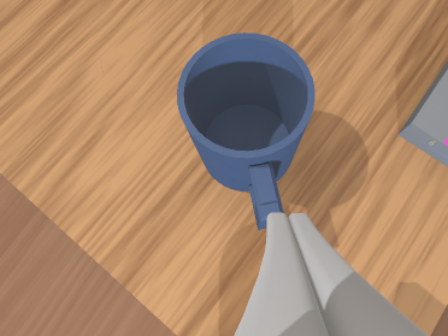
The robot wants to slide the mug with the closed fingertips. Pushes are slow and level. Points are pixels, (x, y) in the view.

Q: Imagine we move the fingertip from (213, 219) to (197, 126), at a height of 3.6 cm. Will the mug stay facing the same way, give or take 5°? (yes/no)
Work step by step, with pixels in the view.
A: In the view, it goes mostly up.
The center of mass is at (248, 136).
The push's line passes left of the center of mass.
Pushing up, left of the center of mass, turns it clockwise.
Answer: no
